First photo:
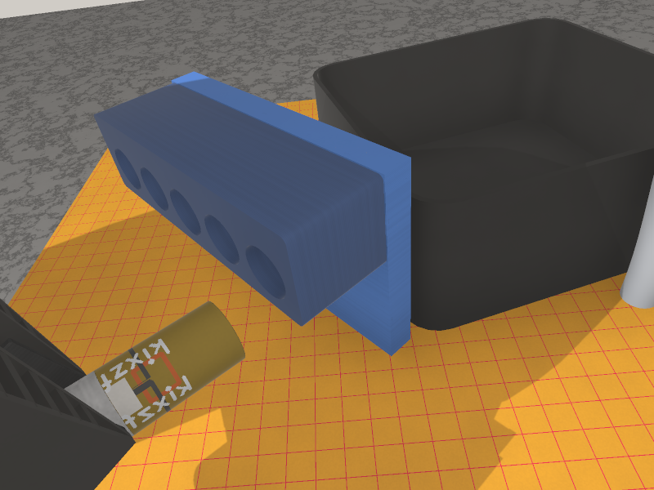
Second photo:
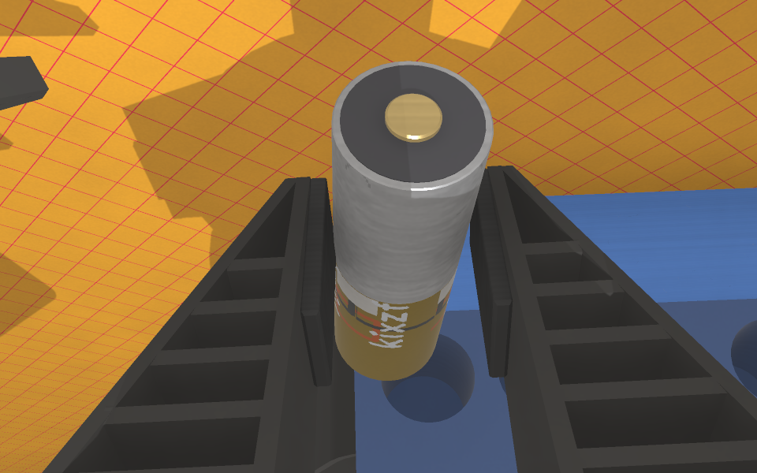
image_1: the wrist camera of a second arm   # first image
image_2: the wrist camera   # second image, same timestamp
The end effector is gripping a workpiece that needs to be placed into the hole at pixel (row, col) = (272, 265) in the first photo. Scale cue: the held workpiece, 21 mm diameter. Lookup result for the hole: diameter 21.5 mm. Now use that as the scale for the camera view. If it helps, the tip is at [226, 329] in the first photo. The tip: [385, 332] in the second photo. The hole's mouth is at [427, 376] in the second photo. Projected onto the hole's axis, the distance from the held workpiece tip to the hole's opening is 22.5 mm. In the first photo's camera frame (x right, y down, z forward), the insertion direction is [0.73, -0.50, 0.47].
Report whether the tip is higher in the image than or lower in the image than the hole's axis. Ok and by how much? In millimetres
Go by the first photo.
Lower, 8.0 mm
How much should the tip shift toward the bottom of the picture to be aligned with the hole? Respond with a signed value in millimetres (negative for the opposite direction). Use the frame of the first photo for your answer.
-8.0
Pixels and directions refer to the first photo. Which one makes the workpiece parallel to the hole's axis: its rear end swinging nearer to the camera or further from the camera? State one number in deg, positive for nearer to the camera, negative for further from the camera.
3
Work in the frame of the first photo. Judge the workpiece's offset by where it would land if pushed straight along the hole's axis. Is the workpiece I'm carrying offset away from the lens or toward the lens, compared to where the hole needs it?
It's offset toward the lens.
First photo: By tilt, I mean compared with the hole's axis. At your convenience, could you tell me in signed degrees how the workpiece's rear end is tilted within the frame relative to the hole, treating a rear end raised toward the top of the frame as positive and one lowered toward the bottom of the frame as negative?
+2°
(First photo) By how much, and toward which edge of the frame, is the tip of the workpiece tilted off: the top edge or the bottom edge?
2° toward the bottom edge
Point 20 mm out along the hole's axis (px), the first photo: [215, 305]
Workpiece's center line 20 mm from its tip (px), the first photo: [168, 367]
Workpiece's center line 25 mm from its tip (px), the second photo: [392, 277]
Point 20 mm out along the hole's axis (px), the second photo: [431, 343]
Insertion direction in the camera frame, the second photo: [0.02, 0.49, 0.87]
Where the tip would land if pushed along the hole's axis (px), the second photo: [387, 369]
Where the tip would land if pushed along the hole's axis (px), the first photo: [283, 289]
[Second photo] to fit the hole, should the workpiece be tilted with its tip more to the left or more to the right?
right
